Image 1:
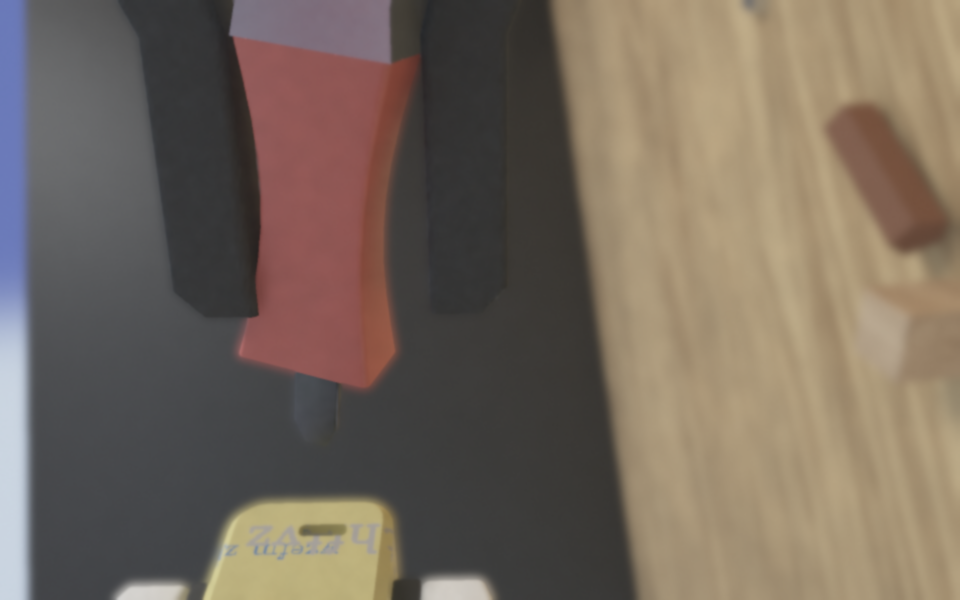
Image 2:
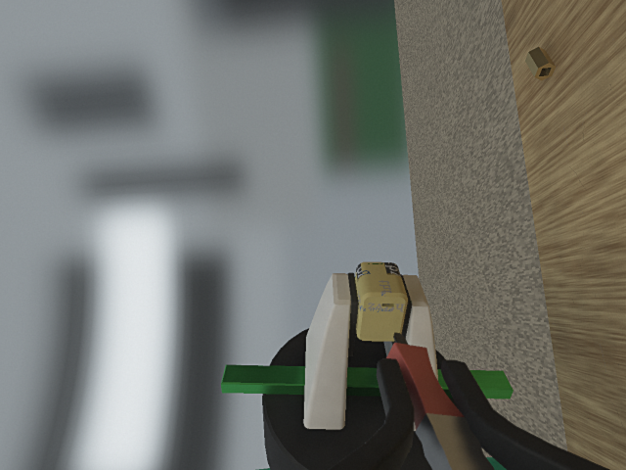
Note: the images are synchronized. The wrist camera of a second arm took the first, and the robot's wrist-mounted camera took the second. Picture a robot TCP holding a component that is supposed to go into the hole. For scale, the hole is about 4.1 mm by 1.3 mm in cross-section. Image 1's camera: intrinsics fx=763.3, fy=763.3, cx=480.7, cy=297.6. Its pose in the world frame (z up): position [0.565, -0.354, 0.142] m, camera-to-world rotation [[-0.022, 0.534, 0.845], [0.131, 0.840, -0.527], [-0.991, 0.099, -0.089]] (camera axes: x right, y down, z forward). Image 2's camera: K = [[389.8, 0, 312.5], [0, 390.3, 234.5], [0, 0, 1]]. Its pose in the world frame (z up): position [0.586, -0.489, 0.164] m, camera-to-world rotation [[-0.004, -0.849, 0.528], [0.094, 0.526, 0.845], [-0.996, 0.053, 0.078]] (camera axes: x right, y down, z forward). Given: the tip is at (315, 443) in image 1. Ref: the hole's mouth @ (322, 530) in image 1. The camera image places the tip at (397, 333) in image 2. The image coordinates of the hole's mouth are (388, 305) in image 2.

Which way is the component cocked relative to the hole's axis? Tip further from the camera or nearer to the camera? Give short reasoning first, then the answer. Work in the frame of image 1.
If it were straight, the component would be seen about 50° from end-on
It's seen about 52° from end-on
Its tail end leans 52 - 50 = 2° further from the camera, so its tip points nearer to the camera
=> Nearer
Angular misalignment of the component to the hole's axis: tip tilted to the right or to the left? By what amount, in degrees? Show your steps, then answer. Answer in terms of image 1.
Tip at (315, 443)
30 mm back along its center line: (330, 40)
If it were straight, that would be at (253, 44)
The difference has a component of 78.1 px to the right
At about 17.39 px/mm, that's 78.1 / 17.39 = 4.5 mm
Its tail end leans asin(4.5 / 30) = 9° that way, so its tip points to the left
=> 9° left
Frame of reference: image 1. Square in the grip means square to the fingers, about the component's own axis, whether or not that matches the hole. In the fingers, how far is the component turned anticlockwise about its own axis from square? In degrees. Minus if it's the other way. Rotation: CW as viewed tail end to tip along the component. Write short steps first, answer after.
Across its tip, its midline runs from (305, 440) to (326, 446)
Square in the fingers, that would run from (304, 442) to (327, 444)
So it's rolled about 16° clockwise
=> -16
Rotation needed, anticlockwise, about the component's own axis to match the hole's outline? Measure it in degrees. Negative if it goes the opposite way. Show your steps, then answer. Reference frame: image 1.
Across its tip, its midline runs from (305, 440) to (326, 446)
Matched to the hole, that would run from (304, 442) to (327, 444)
So it's rolled about 16° clockwise
=> 16
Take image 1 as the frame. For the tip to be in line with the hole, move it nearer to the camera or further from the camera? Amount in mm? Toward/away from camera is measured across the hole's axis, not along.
1.2 mm further
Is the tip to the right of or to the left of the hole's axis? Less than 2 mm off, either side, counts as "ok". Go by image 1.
ok
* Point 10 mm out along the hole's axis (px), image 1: (308, 441)
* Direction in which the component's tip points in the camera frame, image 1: [-0.12, 0.89, 0.44]
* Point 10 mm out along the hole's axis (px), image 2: (394, 328)
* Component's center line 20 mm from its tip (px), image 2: (423, 388)
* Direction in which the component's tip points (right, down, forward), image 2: [-0.13, -0.45, 0.88]
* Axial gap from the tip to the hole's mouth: 10.7 mm
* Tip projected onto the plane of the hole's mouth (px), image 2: (390, 307)
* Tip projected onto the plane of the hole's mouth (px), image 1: (331, 539)
